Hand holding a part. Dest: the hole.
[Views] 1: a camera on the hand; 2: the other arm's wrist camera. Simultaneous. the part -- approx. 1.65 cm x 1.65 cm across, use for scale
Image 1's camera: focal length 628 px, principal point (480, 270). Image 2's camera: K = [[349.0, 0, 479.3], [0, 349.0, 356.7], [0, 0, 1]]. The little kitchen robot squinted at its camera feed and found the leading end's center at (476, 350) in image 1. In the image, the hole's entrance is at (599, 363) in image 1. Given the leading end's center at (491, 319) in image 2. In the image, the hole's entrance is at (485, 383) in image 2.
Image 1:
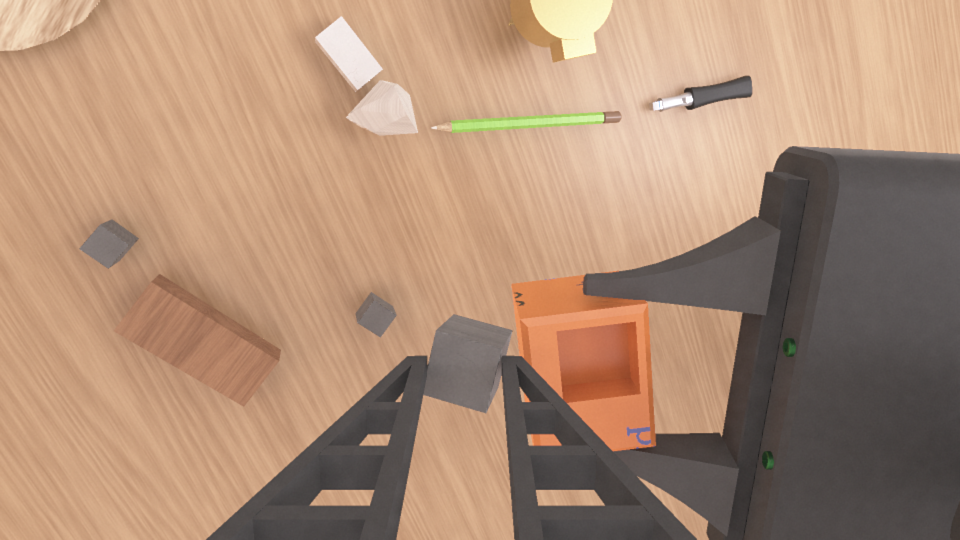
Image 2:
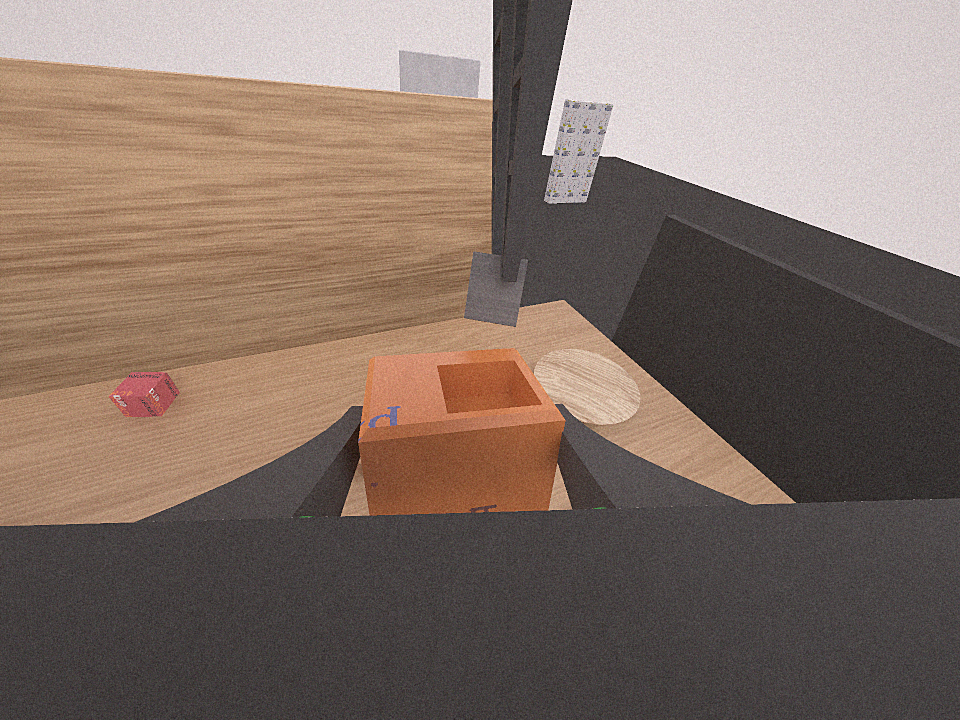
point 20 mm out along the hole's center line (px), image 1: (615, 395)
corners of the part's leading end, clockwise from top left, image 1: (453, 313), (512, 330), (498, 387), (440, 370)
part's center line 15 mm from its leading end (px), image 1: (465, 365)
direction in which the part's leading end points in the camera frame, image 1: [0.17, -0.13, 0.98]
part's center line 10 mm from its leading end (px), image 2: (496, 289)
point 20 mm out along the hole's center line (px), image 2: (489, 307)
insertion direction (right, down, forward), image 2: [-0.04, 0.89, 0.46]
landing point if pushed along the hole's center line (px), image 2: (491, 329)
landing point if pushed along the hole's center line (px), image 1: (476, 345)

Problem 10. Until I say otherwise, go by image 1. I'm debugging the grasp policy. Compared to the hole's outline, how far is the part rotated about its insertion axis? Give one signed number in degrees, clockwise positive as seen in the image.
20°

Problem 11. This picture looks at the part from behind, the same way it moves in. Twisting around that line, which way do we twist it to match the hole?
Counterclockwise.

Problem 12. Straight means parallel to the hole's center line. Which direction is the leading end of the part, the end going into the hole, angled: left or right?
right

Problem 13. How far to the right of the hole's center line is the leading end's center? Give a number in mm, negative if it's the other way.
-32

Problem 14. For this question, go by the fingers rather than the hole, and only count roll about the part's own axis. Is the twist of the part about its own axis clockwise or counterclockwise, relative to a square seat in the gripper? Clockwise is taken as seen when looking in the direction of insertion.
clockwise

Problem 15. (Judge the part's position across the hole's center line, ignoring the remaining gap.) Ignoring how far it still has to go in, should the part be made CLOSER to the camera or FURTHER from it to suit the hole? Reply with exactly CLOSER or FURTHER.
FURTHER

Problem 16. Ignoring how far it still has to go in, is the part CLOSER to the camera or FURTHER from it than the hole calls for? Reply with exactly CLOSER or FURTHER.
CLOSER

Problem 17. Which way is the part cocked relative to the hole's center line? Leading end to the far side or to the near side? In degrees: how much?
far side, 10°

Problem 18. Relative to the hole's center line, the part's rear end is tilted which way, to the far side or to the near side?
near side

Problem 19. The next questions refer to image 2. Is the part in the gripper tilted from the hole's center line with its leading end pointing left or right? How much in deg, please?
left, 6°

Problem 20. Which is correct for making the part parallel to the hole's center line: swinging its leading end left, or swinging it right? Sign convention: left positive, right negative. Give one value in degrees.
-6

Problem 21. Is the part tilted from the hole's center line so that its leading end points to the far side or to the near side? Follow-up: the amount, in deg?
near side, 12°
